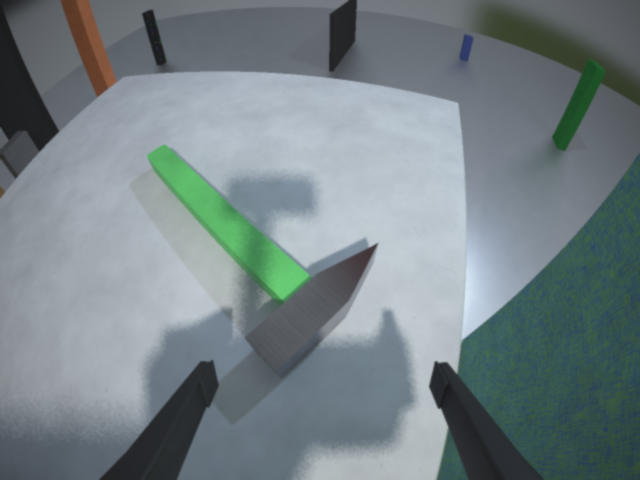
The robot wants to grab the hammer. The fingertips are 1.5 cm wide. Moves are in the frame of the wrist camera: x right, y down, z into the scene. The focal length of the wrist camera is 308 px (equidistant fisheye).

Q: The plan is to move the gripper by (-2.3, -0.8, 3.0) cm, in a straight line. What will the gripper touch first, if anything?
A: Nothing

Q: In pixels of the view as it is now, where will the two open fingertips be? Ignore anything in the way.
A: (191, 332) and (368, 338)
